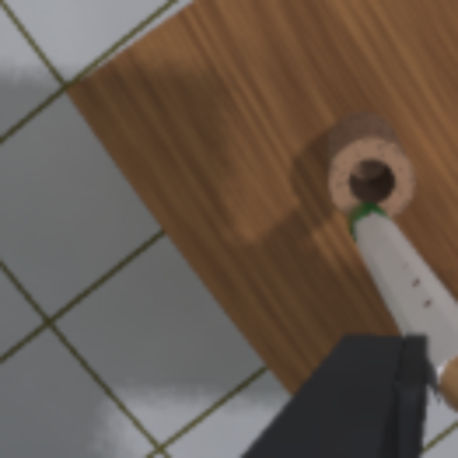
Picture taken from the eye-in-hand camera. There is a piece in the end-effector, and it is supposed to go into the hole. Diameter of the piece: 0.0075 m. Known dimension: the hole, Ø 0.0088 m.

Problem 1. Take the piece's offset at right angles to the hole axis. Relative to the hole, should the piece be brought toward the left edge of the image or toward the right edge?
It should be brought toward the right edge.
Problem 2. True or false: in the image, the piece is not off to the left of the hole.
False
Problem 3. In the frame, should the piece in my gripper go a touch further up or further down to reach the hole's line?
up
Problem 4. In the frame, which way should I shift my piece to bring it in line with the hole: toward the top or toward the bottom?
top
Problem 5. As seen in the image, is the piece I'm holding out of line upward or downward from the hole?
downward
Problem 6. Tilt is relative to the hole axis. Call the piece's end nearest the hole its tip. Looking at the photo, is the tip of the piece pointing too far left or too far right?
It's pointing too far left.
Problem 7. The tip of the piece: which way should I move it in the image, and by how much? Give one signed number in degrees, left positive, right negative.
-3°
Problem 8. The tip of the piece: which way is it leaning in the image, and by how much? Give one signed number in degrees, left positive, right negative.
3°
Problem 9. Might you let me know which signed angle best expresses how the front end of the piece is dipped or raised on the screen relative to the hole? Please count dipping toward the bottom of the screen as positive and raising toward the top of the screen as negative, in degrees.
+2°
